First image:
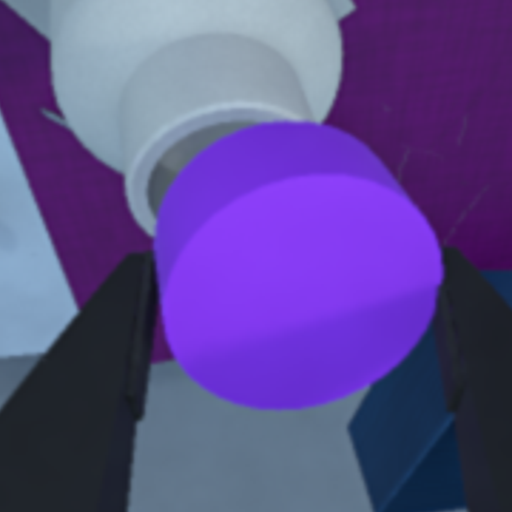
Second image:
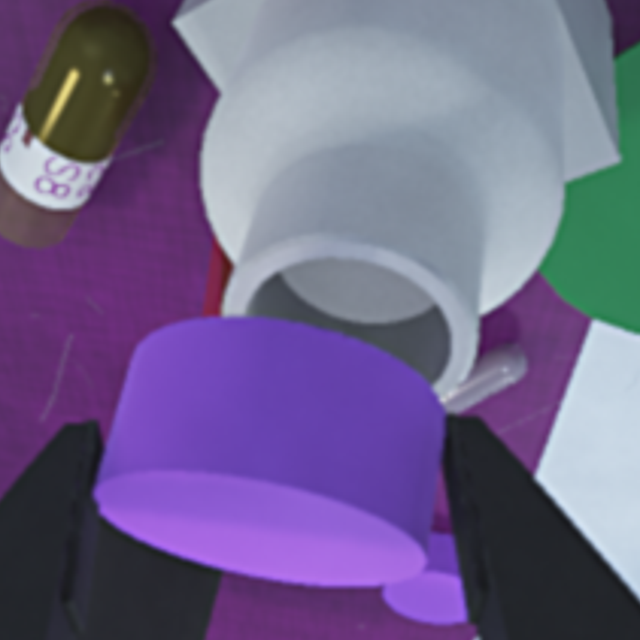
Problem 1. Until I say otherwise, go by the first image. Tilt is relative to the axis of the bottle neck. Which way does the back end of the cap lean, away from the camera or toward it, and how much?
Toward the camera, 16 degrees.

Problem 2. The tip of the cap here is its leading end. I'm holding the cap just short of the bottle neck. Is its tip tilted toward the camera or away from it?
Away from the camera.

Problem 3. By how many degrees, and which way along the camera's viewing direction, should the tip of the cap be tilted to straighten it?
16° toward the camera

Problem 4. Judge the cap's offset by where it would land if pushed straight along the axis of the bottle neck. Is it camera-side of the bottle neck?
No.

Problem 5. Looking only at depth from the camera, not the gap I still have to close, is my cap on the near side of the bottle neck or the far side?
It's on the far side.

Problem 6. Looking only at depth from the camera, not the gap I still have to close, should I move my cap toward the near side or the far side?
Toward the near side.

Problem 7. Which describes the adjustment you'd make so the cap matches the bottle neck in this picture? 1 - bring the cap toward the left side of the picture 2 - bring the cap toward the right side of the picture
1
